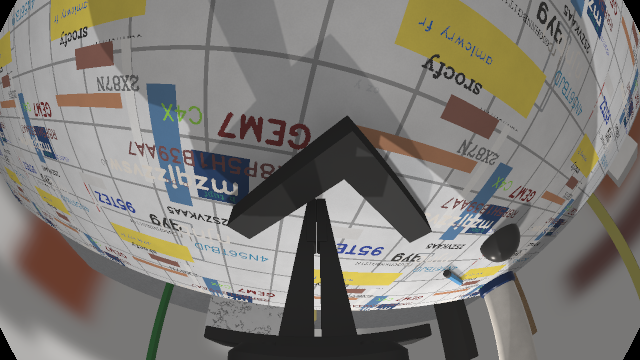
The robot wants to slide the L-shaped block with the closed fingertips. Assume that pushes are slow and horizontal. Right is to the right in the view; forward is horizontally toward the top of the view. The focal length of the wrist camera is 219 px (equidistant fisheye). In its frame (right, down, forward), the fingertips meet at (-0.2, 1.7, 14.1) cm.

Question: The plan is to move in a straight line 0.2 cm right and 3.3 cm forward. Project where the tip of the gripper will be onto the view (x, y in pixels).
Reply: (320, 164)

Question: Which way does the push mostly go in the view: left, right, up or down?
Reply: up

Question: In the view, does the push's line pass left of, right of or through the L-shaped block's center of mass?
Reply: Left of it

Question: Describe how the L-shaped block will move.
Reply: It slides, and turns clockwise by about 20° (seen from above).

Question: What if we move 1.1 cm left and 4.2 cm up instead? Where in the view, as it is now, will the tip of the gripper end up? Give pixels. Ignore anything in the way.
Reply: (295, 263)

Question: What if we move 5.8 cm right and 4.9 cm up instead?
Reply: (423, 266)

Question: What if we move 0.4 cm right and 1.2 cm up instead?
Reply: (323, 220)
